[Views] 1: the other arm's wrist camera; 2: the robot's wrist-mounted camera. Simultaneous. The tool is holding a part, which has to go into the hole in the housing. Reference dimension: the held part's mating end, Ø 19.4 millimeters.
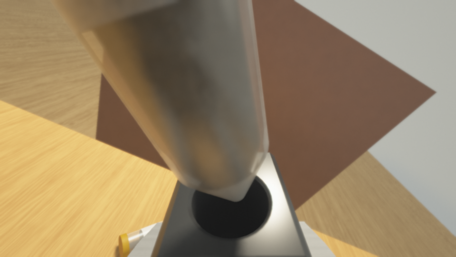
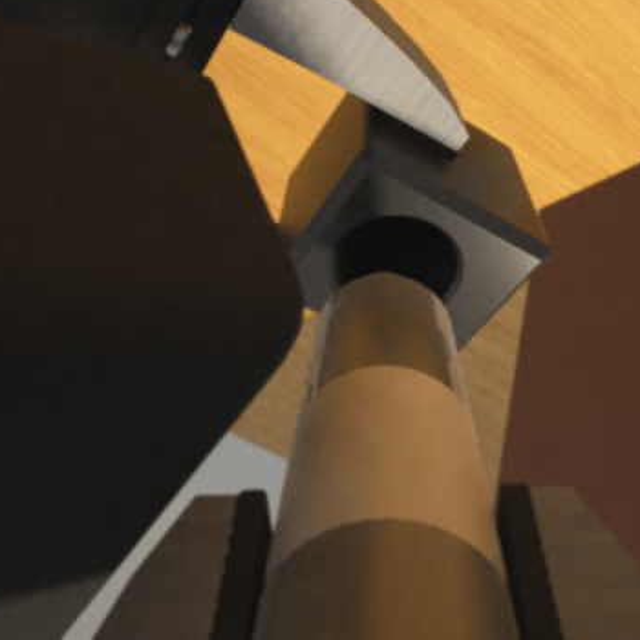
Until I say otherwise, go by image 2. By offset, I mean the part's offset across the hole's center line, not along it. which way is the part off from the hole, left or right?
left

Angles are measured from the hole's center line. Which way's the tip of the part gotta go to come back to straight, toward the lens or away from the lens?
Toward

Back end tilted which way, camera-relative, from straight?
Toward the camera.
